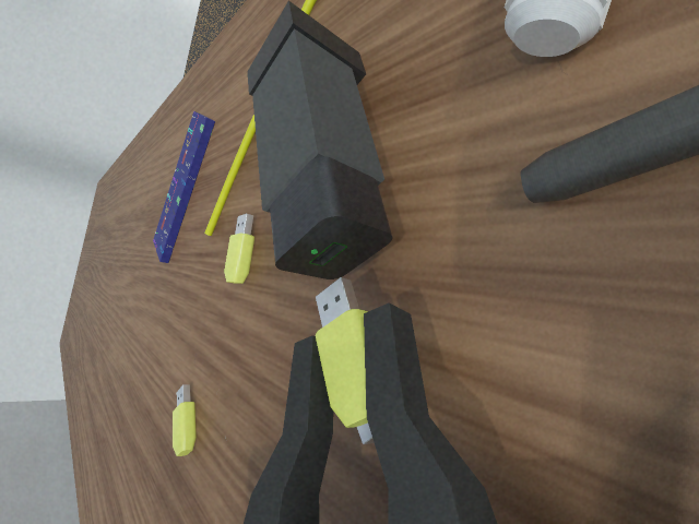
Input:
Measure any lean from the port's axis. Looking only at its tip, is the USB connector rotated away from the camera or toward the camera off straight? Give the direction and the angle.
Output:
Away from the camera, 5°

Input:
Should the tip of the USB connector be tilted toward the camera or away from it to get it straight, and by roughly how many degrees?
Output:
Toward the camera, 5°

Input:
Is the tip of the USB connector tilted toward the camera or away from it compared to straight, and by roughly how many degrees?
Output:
Away from the camera, 5°

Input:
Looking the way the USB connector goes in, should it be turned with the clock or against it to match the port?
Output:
Against it

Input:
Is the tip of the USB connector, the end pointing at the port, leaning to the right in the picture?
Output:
No

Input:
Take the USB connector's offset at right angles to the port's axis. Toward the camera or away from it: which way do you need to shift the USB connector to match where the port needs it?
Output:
Toward

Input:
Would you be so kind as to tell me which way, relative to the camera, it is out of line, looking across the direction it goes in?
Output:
Away from the camera

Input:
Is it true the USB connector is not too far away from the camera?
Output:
No
